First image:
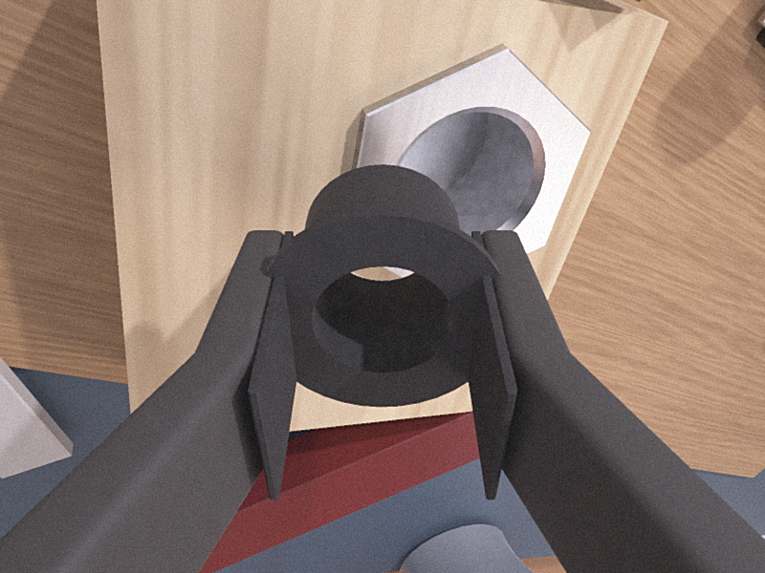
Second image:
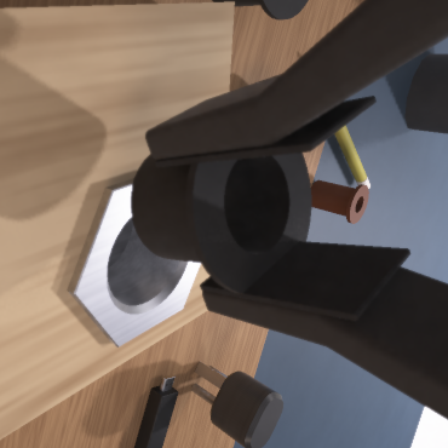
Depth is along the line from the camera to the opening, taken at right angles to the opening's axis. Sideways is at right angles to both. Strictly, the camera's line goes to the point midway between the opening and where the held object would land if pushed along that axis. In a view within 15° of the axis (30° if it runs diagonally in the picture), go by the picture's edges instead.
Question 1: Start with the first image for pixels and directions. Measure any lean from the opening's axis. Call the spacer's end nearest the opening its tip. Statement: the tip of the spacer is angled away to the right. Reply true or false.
true
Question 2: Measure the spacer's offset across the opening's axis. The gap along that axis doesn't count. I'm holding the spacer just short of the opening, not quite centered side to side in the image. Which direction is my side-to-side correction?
Rightward.
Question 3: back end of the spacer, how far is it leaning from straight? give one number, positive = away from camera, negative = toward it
-10°
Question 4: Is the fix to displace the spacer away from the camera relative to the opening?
Yes
